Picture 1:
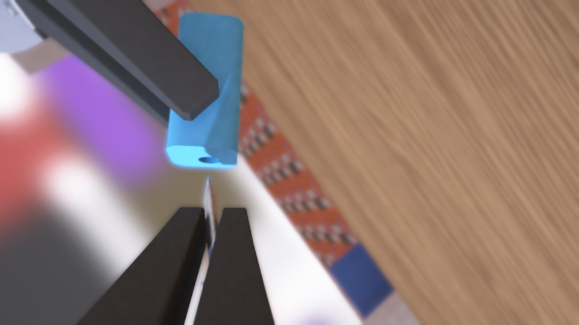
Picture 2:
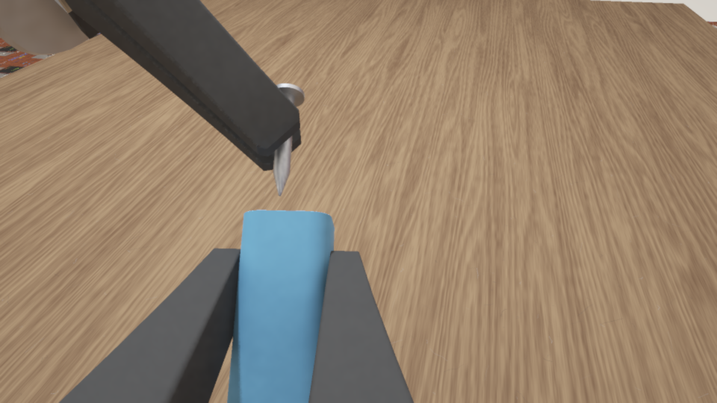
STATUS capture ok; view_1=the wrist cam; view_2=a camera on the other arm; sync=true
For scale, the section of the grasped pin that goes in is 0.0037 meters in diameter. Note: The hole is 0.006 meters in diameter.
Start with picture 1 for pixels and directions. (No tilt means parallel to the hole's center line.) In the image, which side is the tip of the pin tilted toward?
Left
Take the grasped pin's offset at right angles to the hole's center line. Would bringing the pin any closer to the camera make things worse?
Yes
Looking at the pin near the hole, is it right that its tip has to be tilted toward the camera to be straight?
Yes
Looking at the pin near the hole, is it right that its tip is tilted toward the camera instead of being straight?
No
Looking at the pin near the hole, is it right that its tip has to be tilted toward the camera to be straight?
Yes
